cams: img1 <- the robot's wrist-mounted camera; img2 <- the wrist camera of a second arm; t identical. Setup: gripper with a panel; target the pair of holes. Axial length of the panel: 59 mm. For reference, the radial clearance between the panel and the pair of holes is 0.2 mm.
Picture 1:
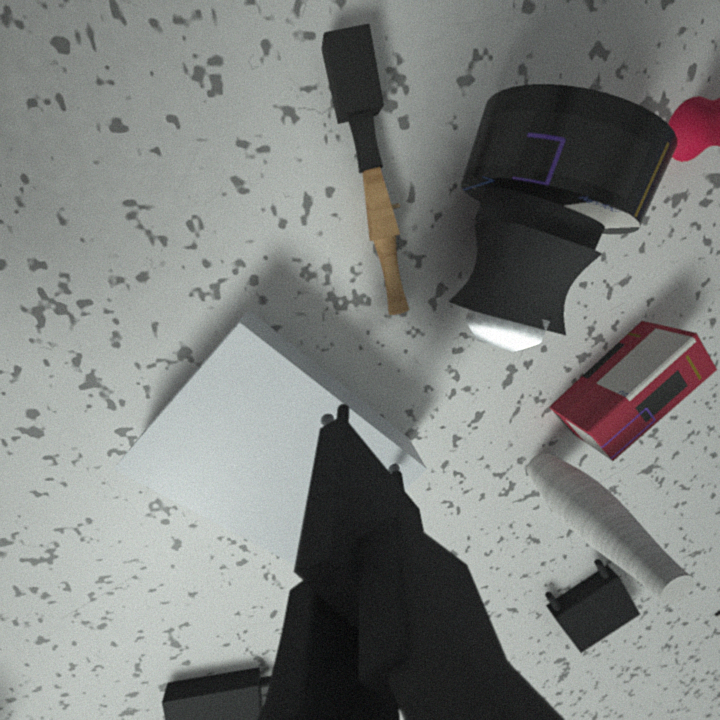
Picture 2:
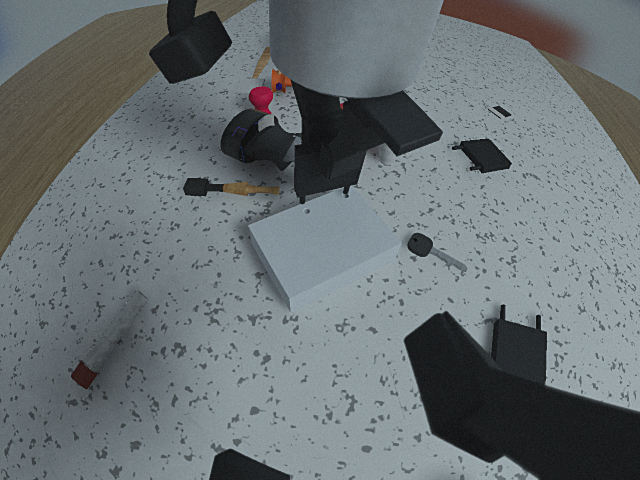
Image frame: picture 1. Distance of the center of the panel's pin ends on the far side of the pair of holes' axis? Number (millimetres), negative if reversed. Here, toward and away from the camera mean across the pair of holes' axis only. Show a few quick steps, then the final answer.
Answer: Picture 1: tip at (371, 442), pair of holes at (362, 445)
Picture 2: tip at (324, 197), pair of holes at (326, 202)
Let g be the gap along the axis, d the offset away from picture 1's camera, and s the offset to the right in picture 1
s ≈ 3.2 mm
In picture 1 it looks -0.1 mm out along the axis: 0.56 g + 0.83 d - 0.02 s = -0.1
In picture 2 it looks -2.1 mm across the axis (right is positive): 1.0 d - 0.1 s = -2.1
Solving: g = 2.6 mm, d = -1.8 mm
Final answer: -1.8
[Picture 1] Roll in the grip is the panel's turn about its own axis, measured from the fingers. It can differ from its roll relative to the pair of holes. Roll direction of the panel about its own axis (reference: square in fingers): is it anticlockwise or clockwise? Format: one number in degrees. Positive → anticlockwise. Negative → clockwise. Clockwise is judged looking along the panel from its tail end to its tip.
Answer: -12
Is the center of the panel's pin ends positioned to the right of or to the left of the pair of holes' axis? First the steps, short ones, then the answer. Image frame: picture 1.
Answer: Tip at (371, 442), pair of holes at (362, 445)
Gap along the axis ≈ 2.6 mm
Pushed straight in, it lands at (369, 438)
Its miss has a component of 8.9 px to the right
Scale that way ≈ 2.81 px/mm
Offset = 8.9 / 2.81 = 3.2 mm
Final answer: right
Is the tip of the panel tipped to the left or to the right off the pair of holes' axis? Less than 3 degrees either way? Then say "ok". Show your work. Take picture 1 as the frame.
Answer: Tip at (371, 442)
30 mm back along its center line: (374, 510)
If it were straight, that would be at (394, 502)
The difference has a component of 21.1 px to the left
At about 3.73 px/mm, that's 21.1 / 3.73 = 5.7 mm
Its tail end leans asin(5.7 / 30) = 11° that way, so its tip points to the right
Final answer: right
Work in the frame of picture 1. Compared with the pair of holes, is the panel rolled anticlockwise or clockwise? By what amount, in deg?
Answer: 12 degrees clockwise
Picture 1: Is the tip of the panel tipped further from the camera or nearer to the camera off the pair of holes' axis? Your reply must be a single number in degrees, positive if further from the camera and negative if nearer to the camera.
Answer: -1
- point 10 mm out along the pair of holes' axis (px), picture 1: (368, 462)
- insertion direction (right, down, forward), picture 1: [-0.17, -0.32, 0.93]
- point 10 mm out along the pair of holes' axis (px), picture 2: (327, 193)
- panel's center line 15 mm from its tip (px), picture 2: (326, 185)
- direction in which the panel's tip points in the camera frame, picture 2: [-0.07, 0.43, 0.90]
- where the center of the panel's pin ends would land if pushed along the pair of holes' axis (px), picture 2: (324, 199)
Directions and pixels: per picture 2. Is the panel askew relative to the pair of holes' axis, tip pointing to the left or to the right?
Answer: left
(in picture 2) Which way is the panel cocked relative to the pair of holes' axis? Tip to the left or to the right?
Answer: left
